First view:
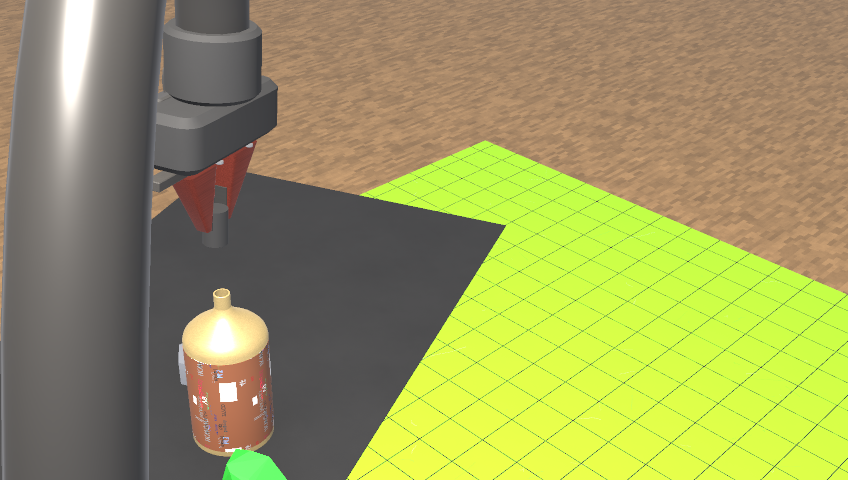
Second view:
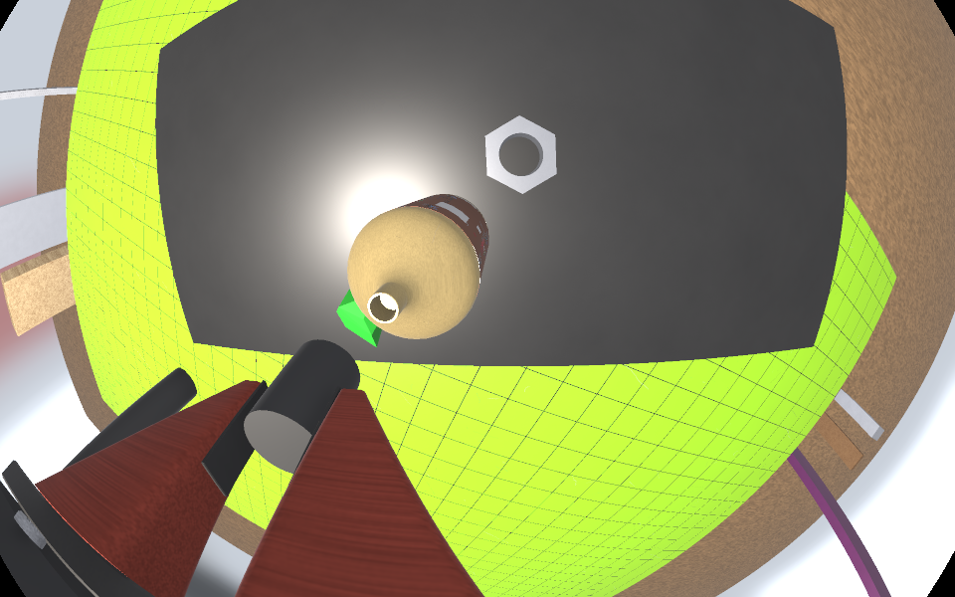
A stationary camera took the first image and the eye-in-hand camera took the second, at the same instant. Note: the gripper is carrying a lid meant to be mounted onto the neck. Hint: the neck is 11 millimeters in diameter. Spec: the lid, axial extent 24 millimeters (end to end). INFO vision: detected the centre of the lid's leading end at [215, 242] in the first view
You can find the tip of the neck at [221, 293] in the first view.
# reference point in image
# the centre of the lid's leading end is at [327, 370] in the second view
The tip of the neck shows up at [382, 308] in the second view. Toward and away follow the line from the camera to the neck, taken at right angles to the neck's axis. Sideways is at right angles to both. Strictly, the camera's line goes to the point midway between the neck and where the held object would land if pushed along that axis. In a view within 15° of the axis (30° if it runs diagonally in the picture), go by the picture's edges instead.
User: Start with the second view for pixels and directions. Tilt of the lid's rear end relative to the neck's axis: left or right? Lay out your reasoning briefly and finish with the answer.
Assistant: Leading end at [327, 370]
20 mm back along its center line: [291, 430]
If it were straight, that would be at [282, 426]
The difference has a component of 9.7 px right
At about 5.51 px/mm, that's 9.7 / 5.51 = 1.8 mm
Its rear end leans asin(1.8 / 20) = 5° that way, so its leading end points left
Final answer: Right

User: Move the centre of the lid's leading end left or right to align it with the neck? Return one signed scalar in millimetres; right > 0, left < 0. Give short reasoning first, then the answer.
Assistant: Leading end at [327, 370], neck at [382, 308]
Gap along the axis ≈ 38.2 mm
Pushed straight on, it lands at [381, 305]
Its miss has a component of 2.5 px left
Scale that way ≈ 3.1 px/mm
Offset = 2.5 / 3.1 = 0.8 mm
Final answer: 0.8
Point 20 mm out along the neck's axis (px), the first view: [219, 267]
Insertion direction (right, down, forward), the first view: [-0.02, 0.86, 0.51]
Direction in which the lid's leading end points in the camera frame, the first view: [-0.08, 0.90, 0.43]
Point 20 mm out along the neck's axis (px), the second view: [358, 337]
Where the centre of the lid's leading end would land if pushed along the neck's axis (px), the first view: [220, 292]

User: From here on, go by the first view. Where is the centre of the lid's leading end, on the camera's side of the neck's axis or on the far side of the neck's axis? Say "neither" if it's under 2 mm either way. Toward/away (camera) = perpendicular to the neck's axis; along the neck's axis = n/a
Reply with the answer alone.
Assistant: neither

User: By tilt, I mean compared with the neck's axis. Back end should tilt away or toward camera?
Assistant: toward

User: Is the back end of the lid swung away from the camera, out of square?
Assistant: Yes
